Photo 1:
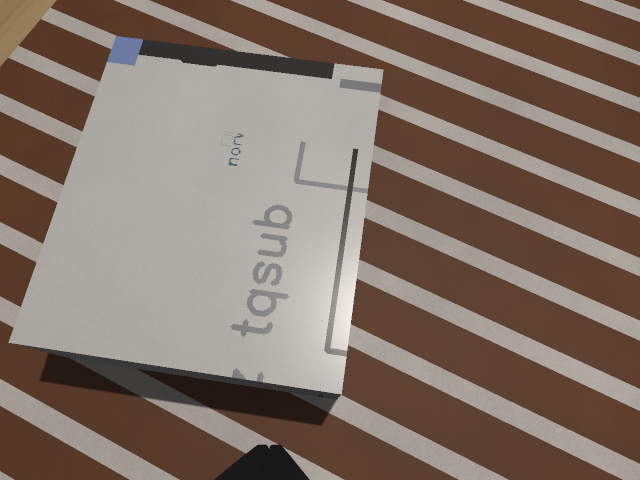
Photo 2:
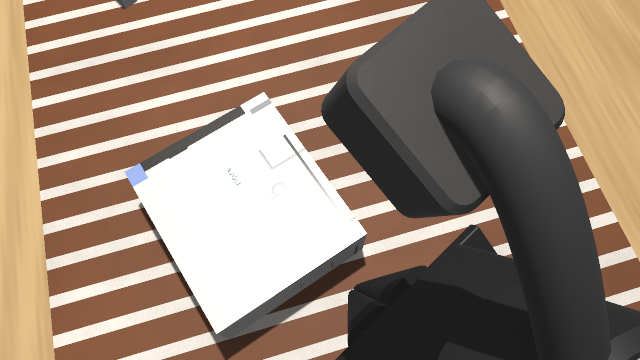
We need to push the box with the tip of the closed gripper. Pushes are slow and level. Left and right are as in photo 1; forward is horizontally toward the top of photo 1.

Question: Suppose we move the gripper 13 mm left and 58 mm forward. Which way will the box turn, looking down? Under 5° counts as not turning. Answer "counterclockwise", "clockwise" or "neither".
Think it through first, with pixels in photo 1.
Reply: The push goes from (269, 453) to (234, 252).
In photo 1, it goes mostly up.
The center of mass is at (225, 215). Projected to the push's height, it's at (231, 228).
The push's line passes through the center of mass.
Pushing up, through the center of mass, slides it with almost no turn.
Answer: neither
